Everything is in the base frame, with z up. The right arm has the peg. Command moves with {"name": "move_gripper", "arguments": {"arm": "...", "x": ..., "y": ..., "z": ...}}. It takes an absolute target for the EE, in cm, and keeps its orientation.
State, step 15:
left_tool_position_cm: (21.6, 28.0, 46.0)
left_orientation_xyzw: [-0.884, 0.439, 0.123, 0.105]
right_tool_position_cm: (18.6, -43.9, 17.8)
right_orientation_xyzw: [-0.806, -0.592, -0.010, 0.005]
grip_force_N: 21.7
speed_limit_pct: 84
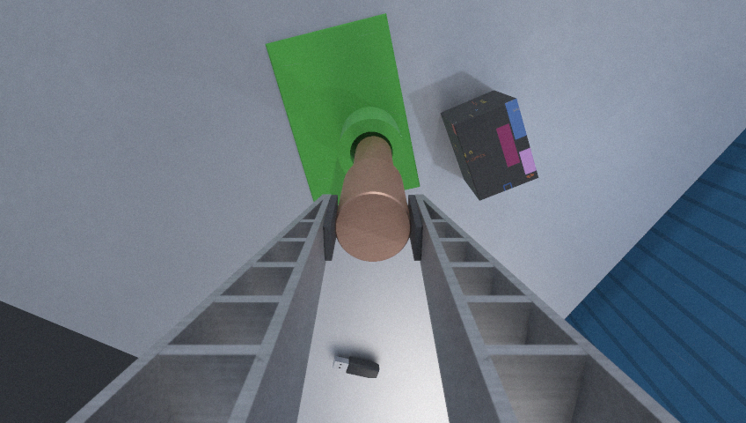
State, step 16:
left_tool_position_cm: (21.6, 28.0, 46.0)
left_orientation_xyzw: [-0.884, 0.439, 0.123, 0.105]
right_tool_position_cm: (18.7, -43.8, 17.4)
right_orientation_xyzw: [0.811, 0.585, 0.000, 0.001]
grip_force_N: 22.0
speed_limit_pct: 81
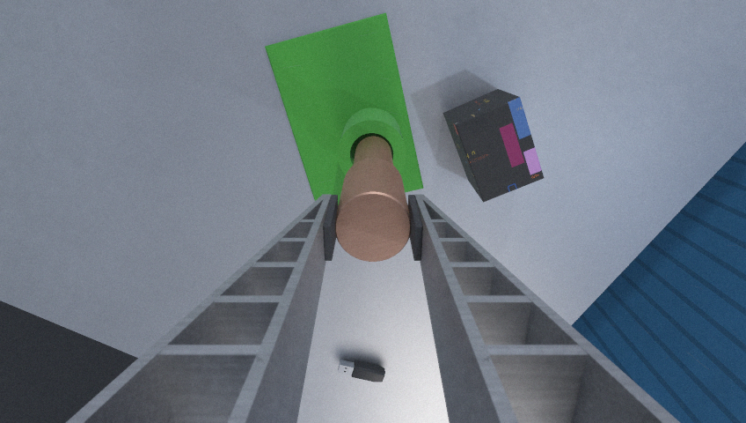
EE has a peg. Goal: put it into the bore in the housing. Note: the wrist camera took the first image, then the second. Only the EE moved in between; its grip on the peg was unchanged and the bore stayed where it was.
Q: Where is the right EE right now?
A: (18.7, -43.8, 17.4)
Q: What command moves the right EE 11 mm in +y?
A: {"name": "move_gripper", "arguments": {"arm": "right", "x": 18.7, "y": -42.7, "z": 17.4}}
